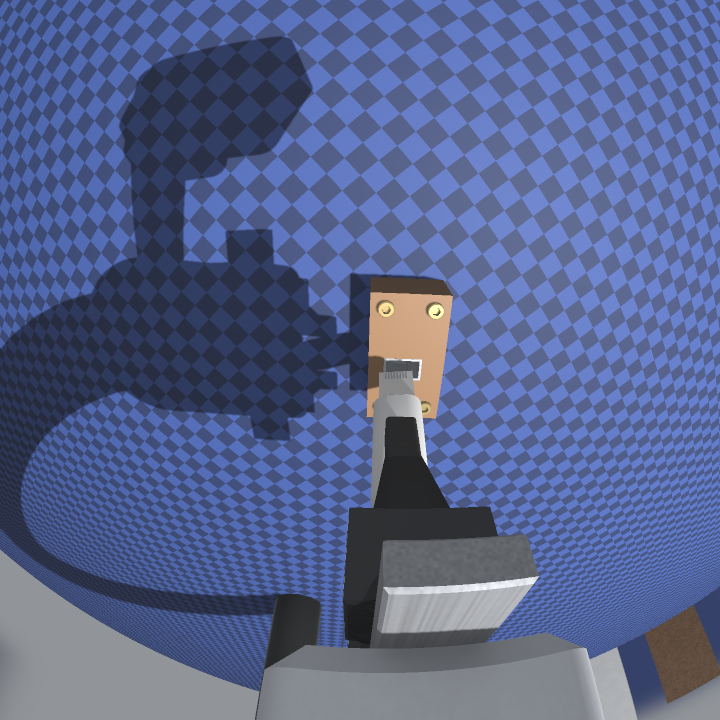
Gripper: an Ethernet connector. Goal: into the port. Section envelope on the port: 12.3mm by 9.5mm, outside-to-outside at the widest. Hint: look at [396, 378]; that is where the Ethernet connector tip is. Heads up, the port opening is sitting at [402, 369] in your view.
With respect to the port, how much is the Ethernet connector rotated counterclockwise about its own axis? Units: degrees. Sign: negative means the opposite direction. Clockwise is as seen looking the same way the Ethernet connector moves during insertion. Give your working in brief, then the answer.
Across its leading end, its midline runs from [379, 379] to [412, 377]
Matched to the port, that would run from [379, 377] to [412, 378]
So it's rolled about 6° counterclockwise
Answer: 6

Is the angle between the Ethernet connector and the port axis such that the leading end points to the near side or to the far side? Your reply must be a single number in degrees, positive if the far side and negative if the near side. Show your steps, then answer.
If it were straight, the Ethernet connector would be seen about 32° from end-on
It's seen about 40° from end-on
Its tail end leans 40 - 32 = 8° to the far side, so its leading end points to the near side
Answer: -8

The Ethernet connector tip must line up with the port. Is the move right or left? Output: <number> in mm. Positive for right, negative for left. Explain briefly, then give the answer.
Leading end at [396, 378], port at [402, 369]
Gap along the axis ≈ 6.7 mm
Pushed straight in, it lands at [395, 368]
Its miss has a component of 7.2 px left
Scale that way ≈ 2.7 px/mm
Offset = 7.2 / 2.7 = 2.7 mm
Answer: 2.7
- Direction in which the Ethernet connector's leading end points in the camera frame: [0.04, -0.61, 0.79]
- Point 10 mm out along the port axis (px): [404, 384]
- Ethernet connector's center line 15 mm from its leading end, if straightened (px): [398, 402]
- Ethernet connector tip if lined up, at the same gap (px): [403, 379]
